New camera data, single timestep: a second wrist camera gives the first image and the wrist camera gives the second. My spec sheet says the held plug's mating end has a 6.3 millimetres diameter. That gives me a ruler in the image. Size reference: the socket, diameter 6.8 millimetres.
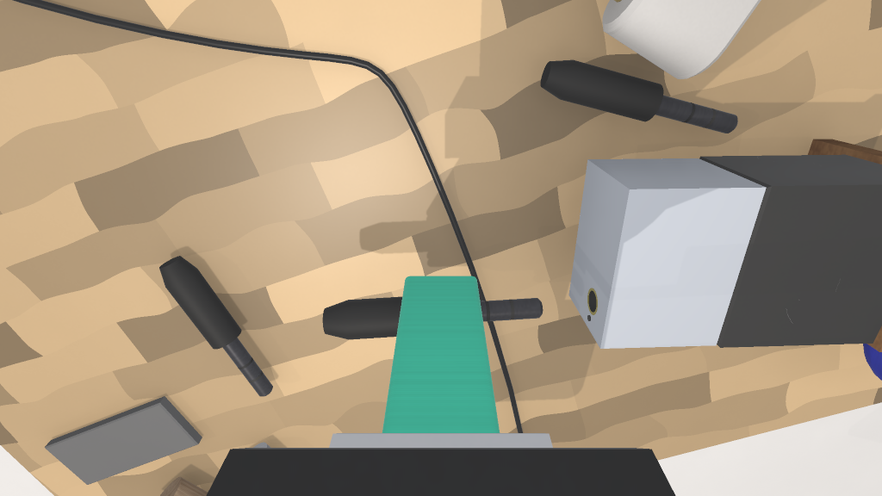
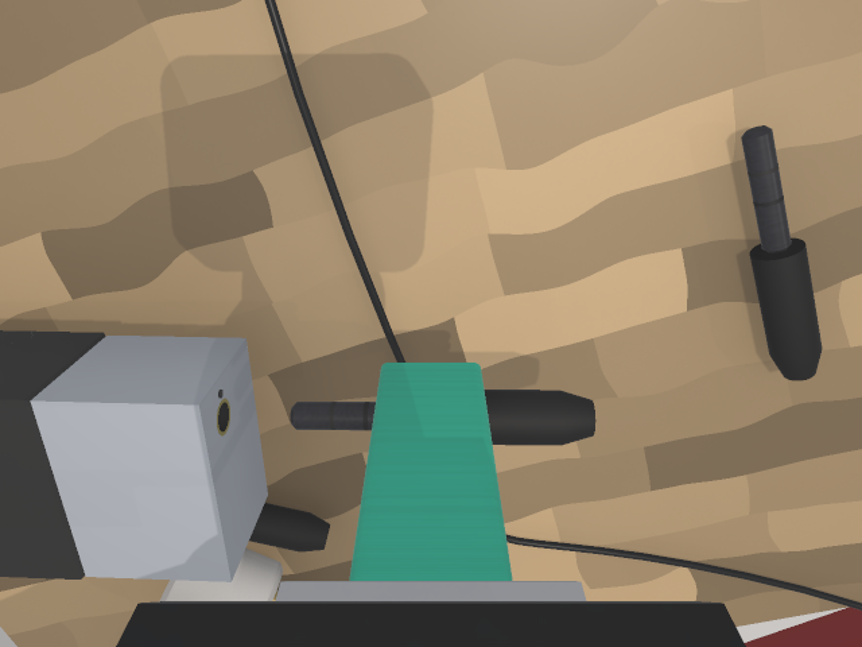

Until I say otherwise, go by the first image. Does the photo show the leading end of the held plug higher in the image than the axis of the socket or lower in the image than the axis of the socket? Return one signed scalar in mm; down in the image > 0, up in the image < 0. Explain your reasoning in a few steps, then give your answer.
Tip at (540, 307), socket at (592, 301)
Gap along the axis ≈ 16.4 mm
Pushed straight in, it lands at (592, 306)
Its miss has a component of 5.1 px down in the image
Scale that way ≈ 3.22 px/mm
Offset = 5.1 / 3.22 = 1.6 mm
Answer: 1.6
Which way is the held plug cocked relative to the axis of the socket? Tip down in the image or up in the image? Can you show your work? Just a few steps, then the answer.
Tip at (540, 307)
50 mm back along its center line: (380, 317)
If it were straight, that would be at (379, 311)
The difference has a component of 6.0 px down in the image
At about 3.29 px/mm, that's 6.0 / 3.29 = 1.8 mm
Its tail end leans asin(1.8 / 50) = 2° that way, so its tip points up in the image
Answer: up
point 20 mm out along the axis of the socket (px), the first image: (529, 302)
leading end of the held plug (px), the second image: (293, 415)
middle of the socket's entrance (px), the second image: (223, 417)
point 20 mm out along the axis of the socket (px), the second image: (310, 419)
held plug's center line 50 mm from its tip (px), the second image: (515, 417)
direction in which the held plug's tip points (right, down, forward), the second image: [-1.00, 0.00, 0.07]
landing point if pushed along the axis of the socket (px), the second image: (221, 413)
